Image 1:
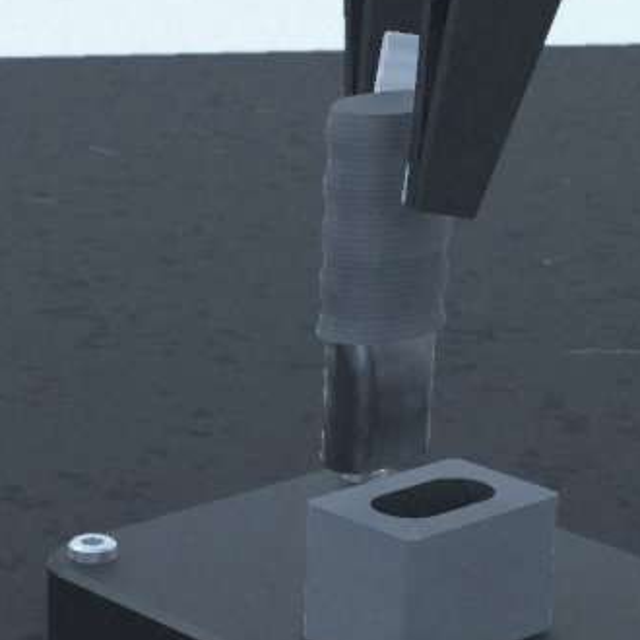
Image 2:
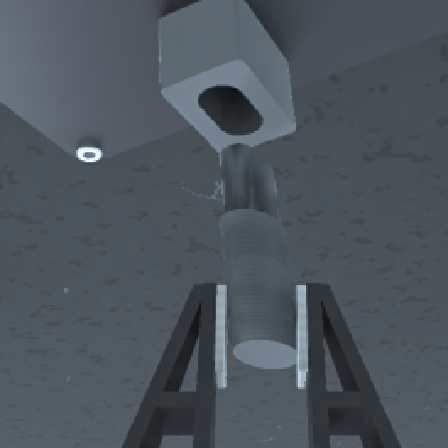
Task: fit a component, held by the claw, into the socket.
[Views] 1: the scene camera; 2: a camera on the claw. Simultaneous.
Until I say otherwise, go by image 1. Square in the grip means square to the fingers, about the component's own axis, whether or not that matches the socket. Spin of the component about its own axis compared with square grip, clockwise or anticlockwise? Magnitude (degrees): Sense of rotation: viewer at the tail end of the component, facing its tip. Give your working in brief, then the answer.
Across its tip, its midline runs from [353, 450] to [396, 465]
Square in the fingers, that would run from [365, 448] to [384, 467]
So it's rolled about 29° anticlockwise
=> anticlockwise, 29°
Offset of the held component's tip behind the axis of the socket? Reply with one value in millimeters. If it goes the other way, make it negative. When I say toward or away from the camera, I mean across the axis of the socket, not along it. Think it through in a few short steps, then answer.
Image 1: tip at [374, 457], socket at [433, 497]
Image 2: tip at [247, 162], socket at [231, 111]
Let g be the gap along the axis, d the offset away from image 1's camera, and s the offset to the right in image 1
s ≈ -6.0 mm
In image 1 it looks 3.7 mm out along the axis: 0.94 g + 0.33 d = 3.7
In image 2 it looks 2.0 mm across the axis (right is positive): -0.93 d + 0.37 s = 2.0
Solving: g = 5.5 mm, d = -4.5 mm
=> -4.5
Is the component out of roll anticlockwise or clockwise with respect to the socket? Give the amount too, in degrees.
anticlockwise, 4°
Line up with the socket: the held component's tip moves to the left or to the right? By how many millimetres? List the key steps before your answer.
Tip at [374, 457], socket at [433, 497]
Gap along the axis ≈ 5.5 mm
Pushed straight in, it lands at [372, 510]
Its miss has a component of 60.1 px to the left
Scale that way ≈ 10.01 px/mm
Offset = 60.1 / 10.01 = 6.0 mm
=> right, 6.0 mm
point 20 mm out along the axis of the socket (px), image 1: [442, 307]
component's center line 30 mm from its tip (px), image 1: [390, 161]
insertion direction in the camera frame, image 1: [0.00, 0.95, 0.31]
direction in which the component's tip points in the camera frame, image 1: [-0.02, 0.95, 0.31]
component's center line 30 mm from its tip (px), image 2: [263, 320]
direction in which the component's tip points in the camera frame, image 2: [-0.09, -0.90, 0.42]
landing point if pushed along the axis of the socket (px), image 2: [244, 135]
